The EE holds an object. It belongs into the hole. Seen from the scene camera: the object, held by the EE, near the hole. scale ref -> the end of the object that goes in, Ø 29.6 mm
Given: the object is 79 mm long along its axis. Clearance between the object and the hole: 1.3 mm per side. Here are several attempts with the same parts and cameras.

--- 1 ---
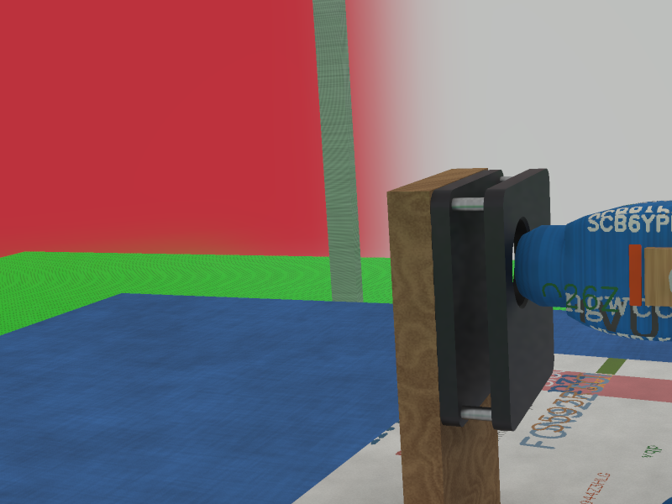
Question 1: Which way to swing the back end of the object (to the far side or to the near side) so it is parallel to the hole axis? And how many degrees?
8° to the far side
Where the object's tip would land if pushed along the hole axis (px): (521, 265)
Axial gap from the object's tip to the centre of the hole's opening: 0.0017 m

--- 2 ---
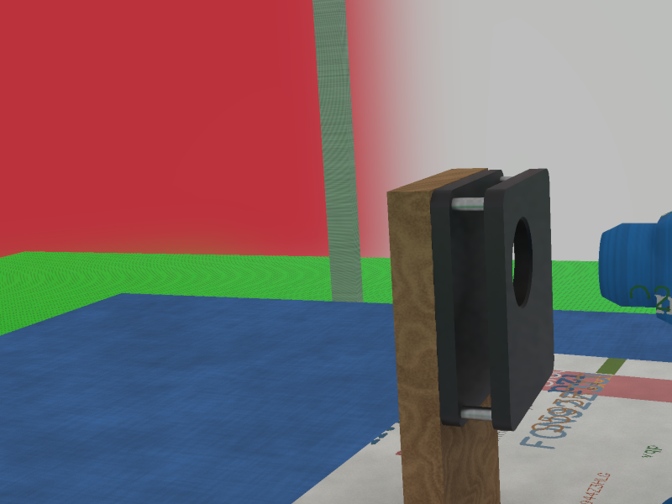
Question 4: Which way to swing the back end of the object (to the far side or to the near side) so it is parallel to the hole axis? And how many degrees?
0°
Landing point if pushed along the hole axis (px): (522, 263)
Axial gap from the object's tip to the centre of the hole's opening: 0.0288 m

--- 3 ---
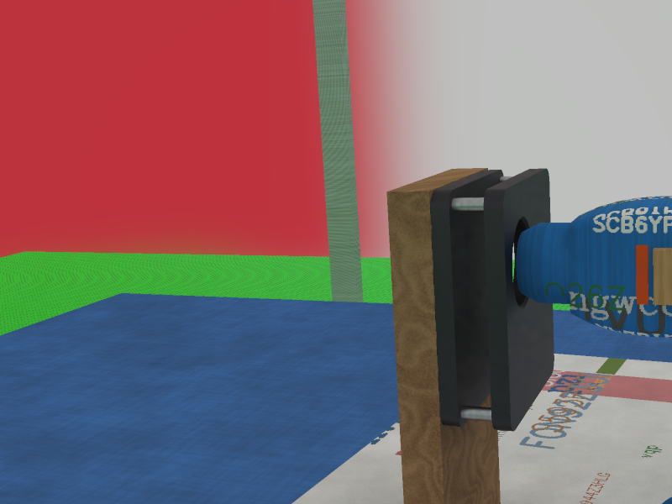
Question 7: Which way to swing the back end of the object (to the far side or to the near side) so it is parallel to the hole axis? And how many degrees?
0°
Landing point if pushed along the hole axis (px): (522, 262)
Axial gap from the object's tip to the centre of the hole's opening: 0.0002 m

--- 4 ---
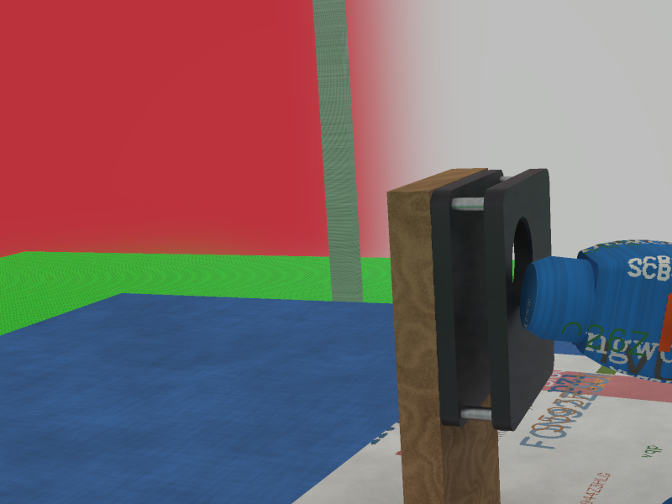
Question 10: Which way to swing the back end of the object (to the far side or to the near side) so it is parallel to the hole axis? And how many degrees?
26° to the near side
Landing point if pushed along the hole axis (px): (513, 295)
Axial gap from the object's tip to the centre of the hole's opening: 0.0053 m

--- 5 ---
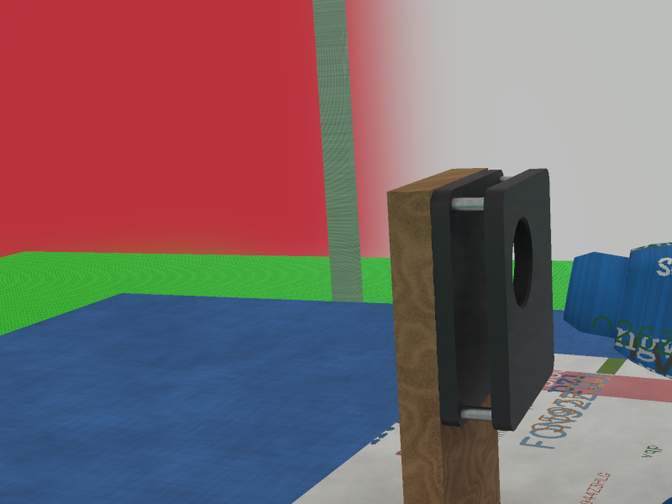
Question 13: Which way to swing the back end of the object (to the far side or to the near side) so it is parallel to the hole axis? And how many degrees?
8° to the near side
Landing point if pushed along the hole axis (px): (524, 287)
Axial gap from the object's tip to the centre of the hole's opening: 0.0164 m

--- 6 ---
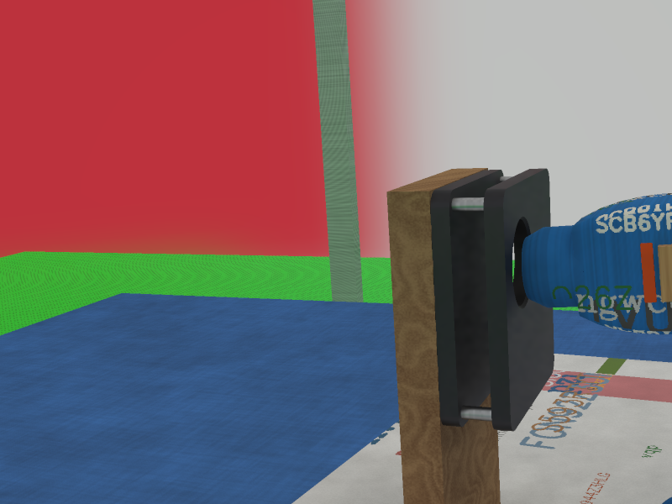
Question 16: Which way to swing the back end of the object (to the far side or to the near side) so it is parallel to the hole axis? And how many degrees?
0°
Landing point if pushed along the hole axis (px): (523, 268)
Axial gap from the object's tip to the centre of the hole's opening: 0.0021 m
